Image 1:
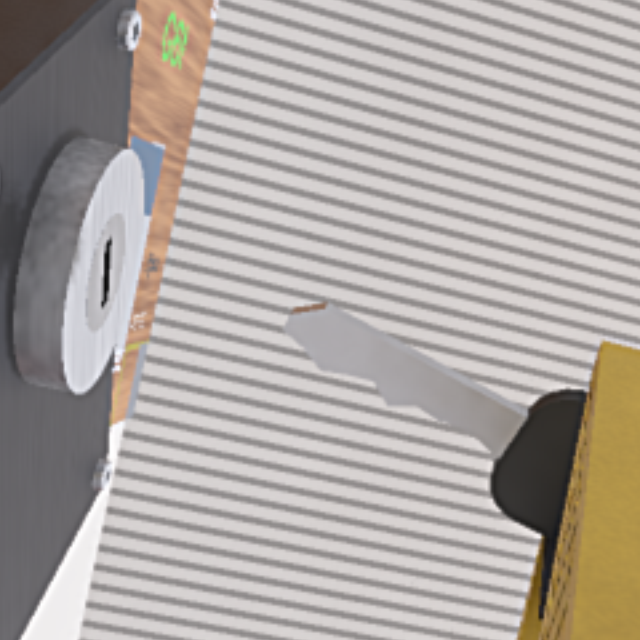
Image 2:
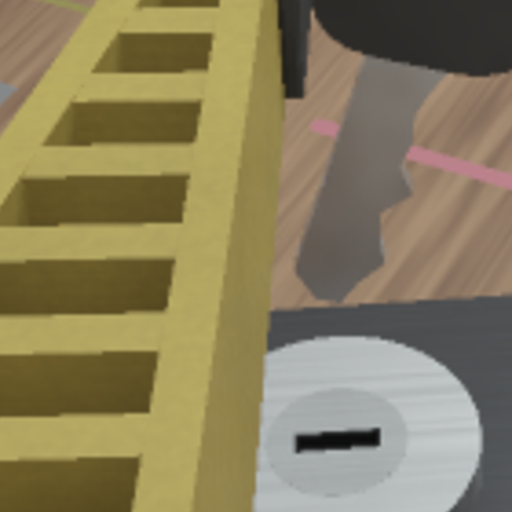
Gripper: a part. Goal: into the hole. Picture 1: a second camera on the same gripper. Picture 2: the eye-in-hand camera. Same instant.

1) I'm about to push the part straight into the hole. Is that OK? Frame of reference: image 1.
No. Swing the part's rear end 15 degrees up in the image and 7 degrees toward the camera, pivoting on its tip. Roll it 3 degrees counterclockwise, as seen from its rear end. Then slide it straight in.
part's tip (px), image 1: [288, 318]
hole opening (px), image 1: [106, 272]
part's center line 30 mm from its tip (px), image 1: [512, 437]
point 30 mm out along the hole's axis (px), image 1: [371, 337]
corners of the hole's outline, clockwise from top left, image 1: [111, 235], [107, 299], [101, 309], [104, 245]
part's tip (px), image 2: [328, 293]
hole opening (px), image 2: [337, 440]
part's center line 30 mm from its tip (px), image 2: [414, 54]
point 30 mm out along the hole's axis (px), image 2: [324, 214]
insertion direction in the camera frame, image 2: [-0.04, 0.83, 0.56]
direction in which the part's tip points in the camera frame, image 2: [-0.32, 0.78, 0.54]
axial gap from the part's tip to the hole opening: 20.3 mm
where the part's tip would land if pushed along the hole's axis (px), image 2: [337, 443]
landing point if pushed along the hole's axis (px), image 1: [105, 273]
